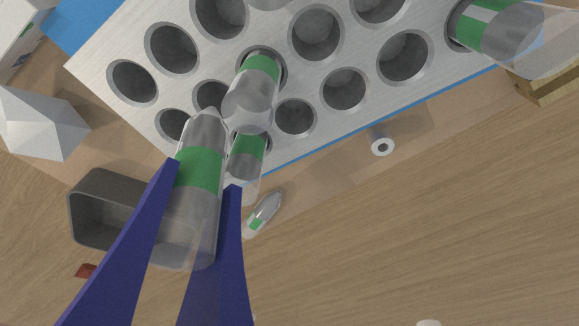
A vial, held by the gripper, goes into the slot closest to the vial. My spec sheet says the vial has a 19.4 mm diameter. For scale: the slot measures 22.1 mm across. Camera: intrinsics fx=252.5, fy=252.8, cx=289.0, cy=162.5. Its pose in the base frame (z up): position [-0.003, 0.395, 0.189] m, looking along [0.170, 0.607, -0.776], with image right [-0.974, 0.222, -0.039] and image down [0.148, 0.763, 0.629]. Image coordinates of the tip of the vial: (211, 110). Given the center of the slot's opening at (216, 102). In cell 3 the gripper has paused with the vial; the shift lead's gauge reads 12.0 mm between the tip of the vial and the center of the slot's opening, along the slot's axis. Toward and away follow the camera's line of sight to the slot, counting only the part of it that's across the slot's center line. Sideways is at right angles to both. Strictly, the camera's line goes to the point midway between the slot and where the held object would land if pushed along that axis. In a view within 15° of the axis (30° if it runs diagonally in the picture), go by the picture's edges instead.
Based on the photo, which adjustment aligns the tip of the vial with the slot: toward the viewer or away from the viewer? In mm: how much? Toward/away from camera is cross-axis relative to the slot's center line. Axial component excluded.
2 mm away
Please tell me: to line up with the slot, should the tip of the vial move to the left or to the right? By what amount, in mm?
0 mm
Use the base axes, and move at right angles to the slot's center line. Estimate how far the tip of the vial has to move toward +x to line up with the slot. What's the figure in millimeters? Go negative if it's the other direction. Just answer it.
2
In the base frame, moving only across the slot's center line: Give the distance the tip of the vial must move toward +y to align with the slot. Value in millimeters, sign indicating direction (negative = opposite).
2
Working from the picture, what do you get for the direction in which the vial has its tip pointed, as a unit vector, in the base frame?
[0.10, -0.14, -0.98]
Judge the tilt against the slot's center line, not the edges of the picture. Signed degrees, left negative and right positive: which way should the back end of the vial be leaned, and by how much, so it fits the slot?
-9.9°
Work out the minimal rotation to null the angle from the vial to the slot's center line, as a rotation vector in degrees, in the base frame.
[8, 6, 0]
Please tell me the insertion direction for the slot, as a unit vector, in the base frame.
[0.00, 0.00, -1.00]
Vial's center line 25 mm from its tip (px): (204, 143)
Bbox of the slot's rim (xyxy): [195, 83, 236, 120]
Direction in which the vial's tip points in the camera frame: [-0.09, -0.71, 0.70]
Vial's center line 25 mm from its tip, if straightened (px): (195, 138)
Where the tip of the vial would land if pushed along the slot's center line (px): (218, 99)
